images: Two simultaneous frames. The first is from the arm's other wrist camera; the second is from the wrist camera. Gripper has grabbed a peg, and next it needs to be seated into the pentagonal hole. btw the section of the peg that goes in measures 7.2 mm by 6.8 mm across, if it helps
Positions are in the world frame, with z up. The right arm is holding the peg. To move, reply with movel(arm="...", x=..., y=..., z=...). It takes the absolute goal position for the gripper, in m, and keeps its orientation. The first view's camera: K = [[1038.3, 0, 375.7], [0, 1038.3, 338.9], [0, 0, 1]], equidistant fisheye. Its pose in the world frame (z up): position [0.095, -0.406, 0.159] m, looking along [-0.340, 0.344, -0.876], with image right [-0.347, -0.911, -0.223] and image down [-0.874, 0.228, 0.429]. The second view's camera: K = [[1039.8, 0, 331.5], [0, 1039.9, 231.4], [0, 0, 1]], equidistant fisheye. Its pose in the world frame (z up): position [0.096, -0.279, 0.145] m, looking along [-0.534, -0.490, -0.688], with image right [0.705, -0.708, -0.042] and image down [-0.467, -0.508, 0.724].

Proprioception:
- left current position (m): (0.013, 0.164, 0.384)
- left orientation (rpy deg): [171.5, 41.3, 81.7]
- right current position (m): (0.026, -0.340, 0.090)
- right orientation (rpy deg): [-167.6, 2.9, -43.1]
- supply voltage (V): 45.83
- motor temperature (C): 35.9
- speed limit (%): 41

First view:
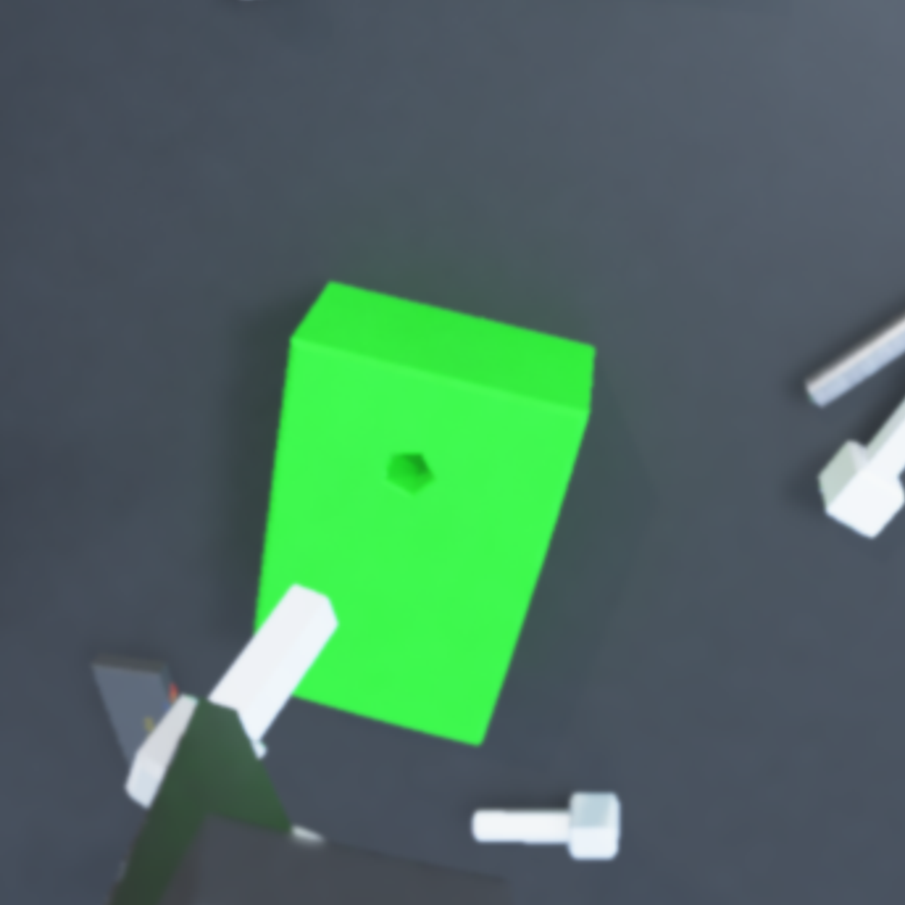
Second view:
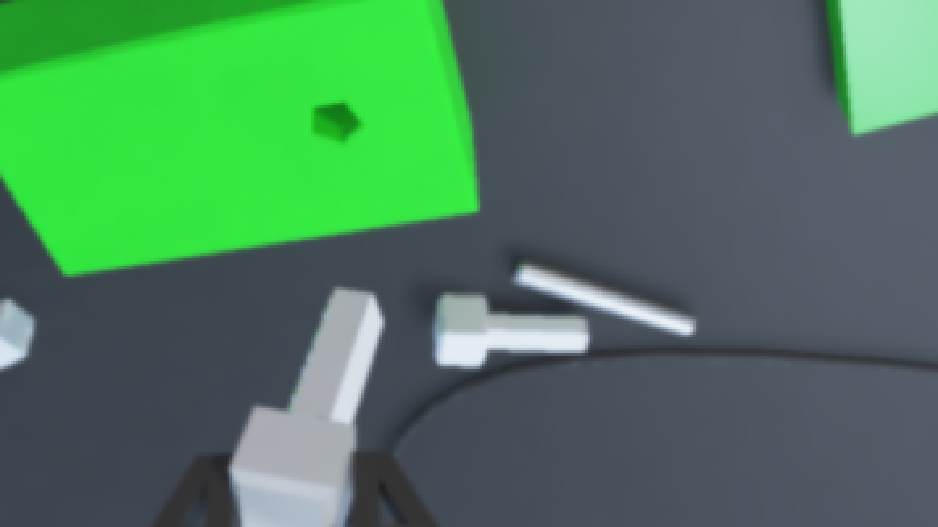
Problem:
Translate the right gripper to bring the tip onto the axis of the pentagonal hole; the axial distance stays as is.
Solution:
movel(arm="right", x=0.019, y=-0.341, z=0.090)
